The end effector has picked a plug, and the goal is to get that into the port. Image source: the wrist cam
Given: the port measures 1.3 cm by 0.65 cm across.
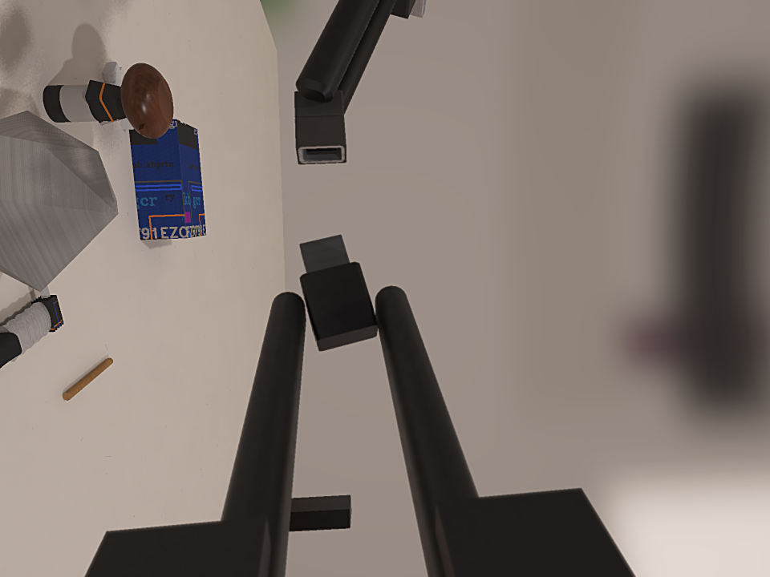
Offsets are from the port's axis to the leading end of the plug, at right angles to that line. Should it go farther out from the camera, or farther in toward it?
Farther out from the camera, 7.6 mm.

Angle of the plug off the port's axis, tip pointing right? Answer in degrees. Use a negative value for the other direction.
-12

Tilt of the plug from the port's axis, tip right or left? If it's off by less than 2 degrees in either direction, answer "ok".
left

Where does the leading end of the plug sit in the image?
(320,243)

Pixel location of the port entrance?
(321,154)

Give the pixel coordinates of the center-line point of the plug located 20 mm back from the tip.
(338,305)

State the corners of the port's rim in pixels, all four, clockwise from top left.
(300,148), (341,147), (341,159), (302,161)

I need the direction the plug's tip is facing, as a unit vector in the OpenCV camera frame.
[-0.28, -0.88, 0.38]

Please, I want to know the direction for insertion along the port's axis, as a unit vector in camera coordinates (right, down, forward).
[-0.09, -0.91, 0.41]

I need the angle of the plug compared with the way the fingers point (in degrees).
45

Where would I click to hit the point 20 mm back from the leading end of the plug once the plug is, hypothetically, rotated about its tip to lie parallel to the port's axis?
(323,307)

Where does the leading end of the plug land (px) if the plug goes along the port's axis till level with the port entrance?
(316,139)
